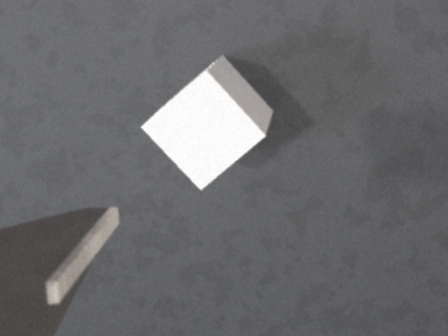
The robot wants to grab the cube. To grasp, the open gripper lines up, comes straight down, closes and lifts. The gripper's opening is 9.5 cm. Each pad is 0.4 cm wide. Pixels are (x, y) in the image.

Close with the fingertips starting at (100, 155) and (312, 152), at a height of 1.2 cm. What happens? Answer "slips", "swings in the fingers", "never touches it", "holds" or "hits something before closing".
slips
